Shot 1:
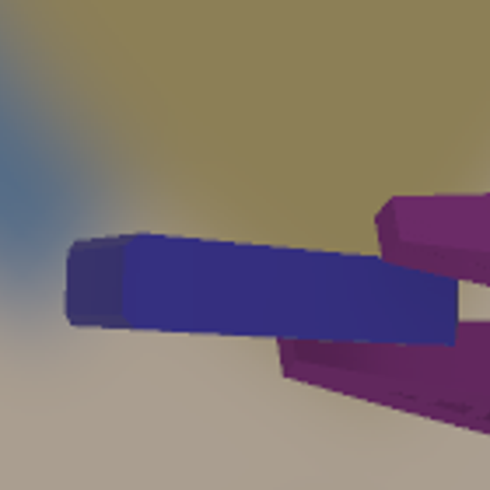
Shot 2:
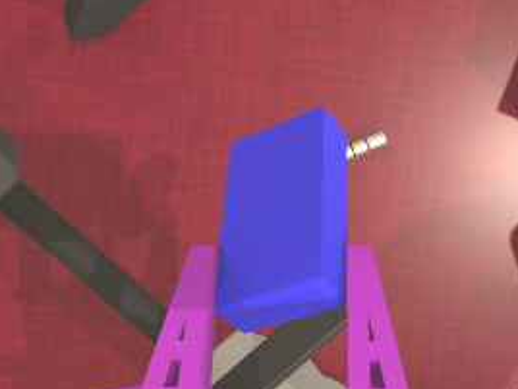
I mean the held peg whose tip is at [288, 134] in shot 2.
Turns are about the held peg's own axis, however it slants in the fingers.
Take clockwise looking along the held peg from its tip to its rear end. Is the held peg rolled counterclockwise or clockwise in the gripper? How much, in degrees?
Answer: clockwise, 29°
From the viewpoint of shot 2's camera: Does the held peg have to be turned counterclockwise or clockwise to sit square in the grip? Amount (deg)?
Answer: clockwise, 29°
